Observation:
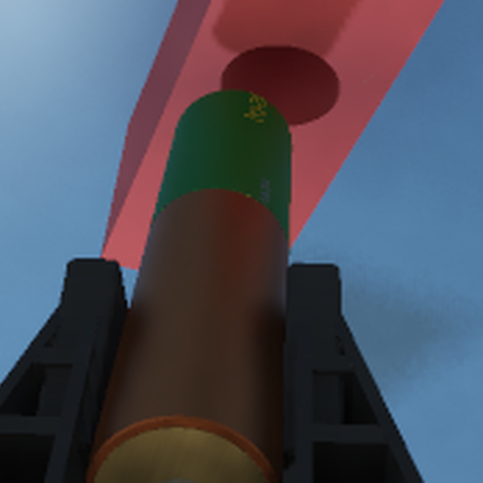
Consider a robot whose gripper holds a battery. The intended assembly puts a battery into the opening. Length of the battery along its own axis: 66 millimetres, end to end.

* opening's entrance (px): (280, 87)
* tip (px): (232, 143)
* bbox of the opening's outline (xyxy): [220, 45, 340, 126]
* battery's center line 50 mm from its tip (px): (198, 383)
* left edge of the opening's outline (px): (220, 82)
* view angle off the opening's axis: 49°
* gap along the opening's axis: 11 mm
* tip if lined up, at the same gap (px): (276, 144)
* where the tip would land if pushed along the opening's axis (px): (238, 86)
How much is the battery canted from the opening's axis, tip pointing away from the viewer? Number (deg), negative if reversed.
23
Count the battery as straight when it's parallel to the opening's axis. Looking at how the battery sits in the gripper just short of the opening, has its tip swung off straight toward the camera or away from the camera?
Its tip has swung 23° away from the camera.
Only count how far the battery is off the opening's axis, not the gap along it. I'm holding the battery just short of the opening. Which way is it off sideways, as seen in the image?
Left.
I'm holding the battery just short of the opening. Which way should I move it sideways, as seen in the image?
Right.
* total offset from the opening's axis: 7 mm
